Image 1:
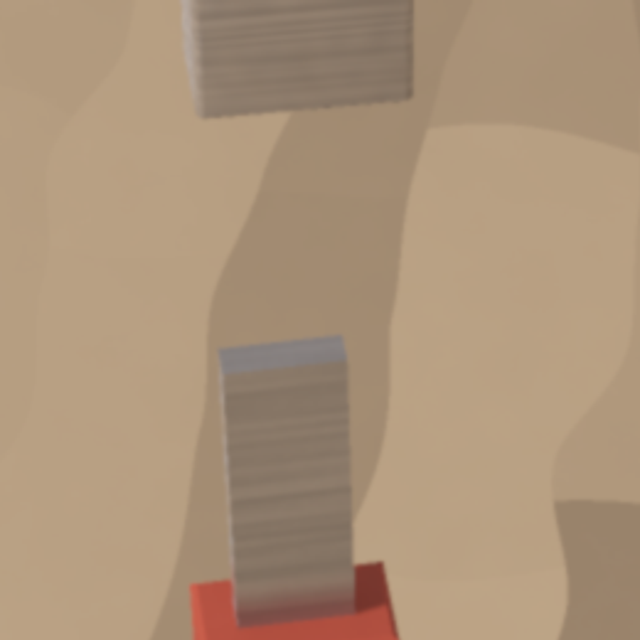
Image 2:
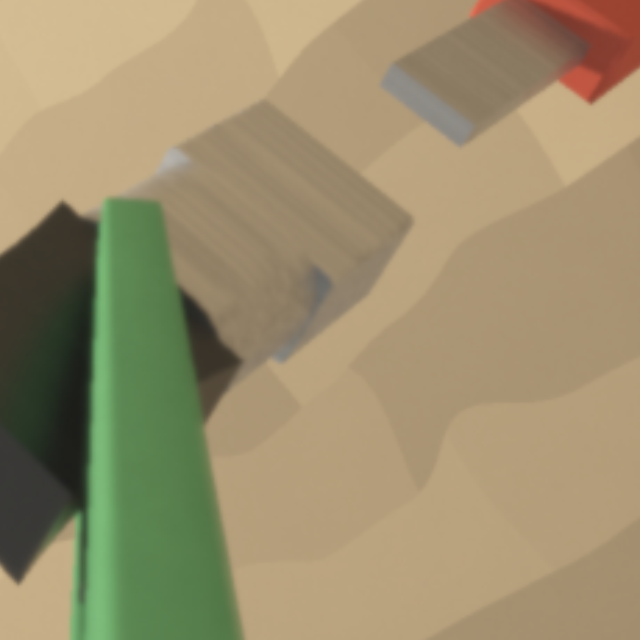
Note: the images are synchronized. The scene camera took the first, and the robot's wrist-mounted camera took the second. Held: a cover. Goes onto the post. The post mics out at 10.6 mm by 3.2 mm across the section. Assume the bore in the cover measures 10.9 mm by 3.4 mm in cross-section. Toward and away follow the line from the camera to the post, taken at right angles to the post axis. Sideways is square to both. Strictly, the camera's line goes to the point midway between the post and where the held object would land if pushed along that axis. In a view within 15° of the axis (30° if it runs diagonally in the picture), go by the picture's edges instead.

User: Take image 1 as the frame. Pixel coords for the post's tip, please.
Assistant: [282, 354]

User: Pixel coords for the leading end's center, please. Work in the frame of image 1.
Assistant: [297, 74]

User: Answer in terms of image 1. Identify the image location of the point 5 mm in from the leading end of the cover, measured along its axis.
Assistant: [296, 23]

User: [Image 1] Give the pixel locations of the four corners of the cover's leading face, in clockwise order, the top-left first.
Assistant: [182, 46], [396, 27], [414, 102], [196, 122]

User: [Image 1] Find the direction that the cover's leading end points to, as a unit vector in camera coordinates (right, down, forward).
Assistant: [-0.01, 0.71, 0.71]

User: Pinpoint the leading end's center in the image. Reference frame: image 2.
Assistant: [314, 195]

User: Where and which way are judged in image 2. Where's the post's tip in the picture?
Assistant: [426, 105]

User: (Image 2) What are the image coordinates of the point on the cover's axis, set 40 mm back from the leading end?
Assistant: [42, 375]

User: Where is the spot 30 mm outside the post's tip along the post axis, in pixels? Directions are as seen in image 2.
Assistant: [274, 201]

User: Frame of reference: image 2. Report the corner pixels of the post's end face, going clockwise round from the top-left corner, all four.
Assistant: [392, 62], [474, 125], [460, 148], [379, 85]

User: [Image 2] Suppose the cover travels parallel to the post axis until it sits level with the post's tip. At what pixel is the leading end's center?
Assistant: [454, 104]

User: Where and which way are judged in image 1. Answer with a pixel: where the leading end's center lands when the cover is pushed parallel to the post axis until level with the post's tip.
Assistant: [308, 333]

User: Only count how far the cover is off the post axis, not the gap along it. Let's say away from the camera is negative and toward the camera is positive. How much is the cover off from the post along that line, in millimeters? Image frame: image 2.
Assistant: +2.9 mm

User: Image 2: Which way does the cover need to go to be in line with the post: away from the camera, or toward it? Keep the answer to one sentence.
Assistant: It needs to go away from the camera.

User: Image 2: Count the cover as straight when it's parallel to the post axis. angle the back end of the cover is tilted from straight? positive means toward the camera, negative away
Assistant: +2°

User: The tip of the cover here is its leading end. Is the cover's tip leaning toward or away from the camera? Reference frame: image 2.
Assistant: It's leaning away from the camera.

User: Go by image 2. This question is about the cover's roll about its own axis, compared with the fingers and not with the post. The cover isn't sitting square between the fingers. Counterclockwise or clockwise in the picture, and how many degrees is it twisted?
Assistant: Clockwise, 22°

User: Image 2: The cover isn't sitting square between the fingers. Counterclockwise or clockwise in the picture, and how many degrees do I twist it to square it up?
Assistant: Counterclockwise, 22°
